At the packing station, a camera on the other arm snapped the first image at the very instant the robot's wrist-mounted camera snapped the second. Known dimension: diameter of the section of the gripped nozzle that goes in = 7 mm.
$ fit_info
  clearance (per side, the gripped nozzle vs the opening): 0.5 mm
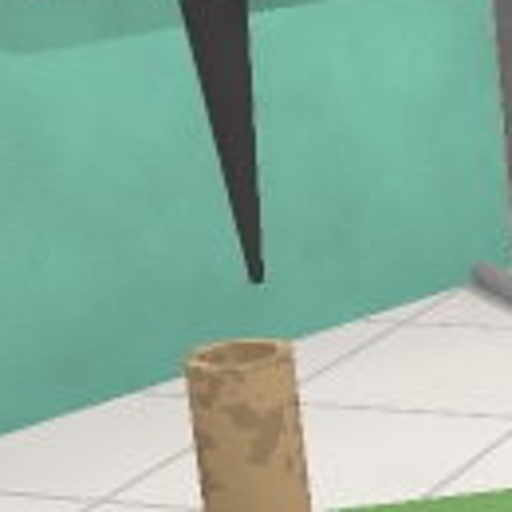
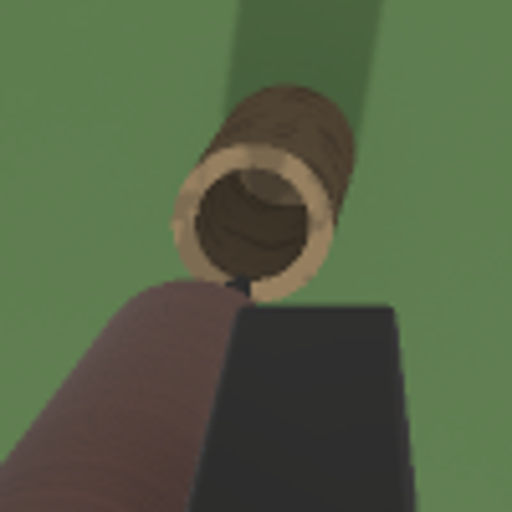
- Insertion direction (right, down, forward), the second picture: [0.00, -0.12, 0.99]
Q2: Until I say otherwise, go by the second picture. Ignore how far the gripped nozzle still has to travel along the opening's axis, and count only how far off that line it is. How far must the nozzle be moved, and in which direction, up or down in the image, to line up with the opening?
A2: 2.8 mm up
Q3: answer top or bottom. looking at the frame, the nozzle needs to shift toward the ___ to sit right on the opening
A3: top
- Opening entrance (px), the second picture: (252, 224)
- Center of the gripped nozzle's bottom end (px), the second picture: (240, 284)
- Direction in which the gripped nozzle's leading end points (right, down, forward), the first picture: [0.09, 0.95, 0.31]
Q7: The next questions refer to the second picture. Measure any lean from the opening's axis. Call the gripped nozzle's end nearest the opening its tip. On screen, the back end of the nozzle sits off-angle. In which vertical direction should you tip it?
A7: Down
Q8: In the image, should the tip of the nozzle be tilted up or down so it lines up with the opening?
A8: up
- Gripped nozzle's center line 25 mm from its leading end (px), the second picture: (203, 355)
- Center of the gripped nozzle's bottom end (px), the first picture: (257, 282)
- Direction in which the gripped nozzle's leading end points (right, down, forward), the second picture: [0.00, -0.09, 1.00]
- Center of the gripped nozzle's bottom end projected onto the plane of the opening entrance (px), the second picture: (250, 263)
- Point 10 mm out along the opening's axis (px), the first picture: (226, 260)
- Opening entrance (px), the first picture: (238, 353)
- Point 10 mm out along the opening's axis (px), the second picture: (239, 250)
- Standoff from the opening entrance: 7.4 mm
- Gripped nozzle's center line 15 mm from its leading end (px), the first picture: (235, 140)
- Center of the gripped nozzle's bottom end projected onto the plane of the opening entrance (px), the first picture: (265, 350)
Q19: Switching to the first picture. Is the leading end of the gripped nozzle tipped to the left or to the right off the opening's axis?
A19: Right
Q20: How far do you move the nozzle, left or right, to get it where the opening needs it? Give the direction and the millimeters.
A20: 2.8 mm left
